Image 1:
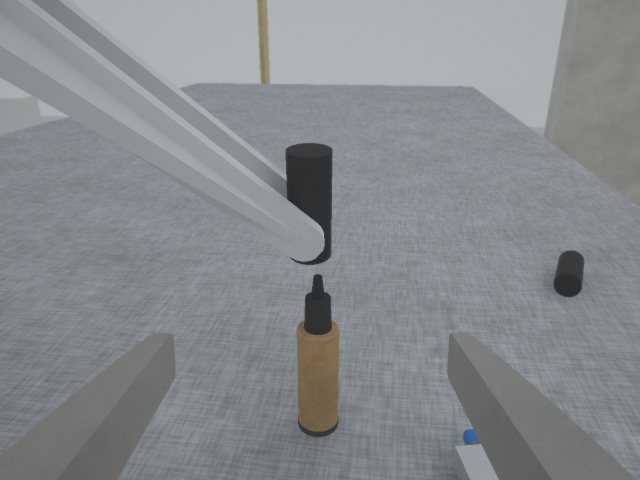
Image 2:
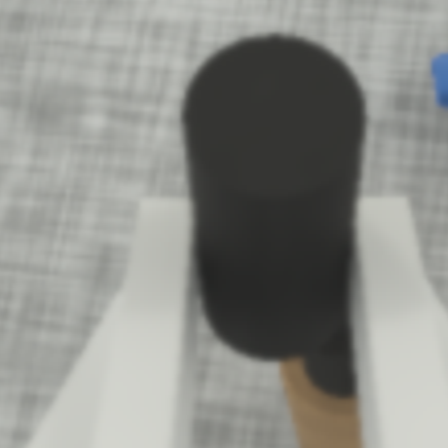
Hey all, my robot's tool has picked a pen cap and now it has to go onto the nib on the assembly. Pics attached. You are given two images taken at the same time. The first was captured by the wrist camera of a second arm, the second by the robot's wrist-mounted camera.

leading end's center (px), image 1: (310, 254)
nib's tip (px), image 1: (317, 276)
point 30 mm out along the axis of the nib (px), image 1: (317, 186)
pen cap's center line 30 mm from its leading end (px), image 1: (309, 167)
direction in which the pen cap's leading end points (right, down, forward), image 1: [0.00, 0.88, 0.47]
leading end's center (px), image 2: (274, 293)
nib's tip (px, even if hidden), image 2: (334, 287)
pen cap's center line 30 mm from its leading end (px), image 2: (274, 147)
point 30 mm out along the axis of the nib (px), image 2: (312, 147)
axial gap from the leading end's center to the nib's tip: 5.2 mm
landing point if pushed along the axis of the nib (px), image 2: (279, 313)
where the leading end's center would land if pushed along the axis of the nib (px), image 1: (310, 268)

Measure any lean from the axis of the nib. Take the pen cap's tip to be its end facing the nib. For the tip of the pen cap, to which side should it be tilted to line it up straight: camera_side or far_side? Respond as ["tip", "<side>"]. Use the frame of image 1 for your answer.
["tip", "camera_side"]

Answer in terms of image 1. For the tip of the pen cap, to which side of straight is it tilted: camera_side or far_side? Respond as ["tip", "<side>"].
["tip", "far_side"]

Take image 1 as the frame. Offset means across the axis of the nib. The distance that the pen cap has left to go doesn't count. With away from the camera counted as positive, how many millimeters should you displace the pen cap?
-5.4 mm

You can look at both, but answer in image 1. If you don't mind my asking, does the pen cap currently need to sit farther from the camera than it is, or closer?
closer
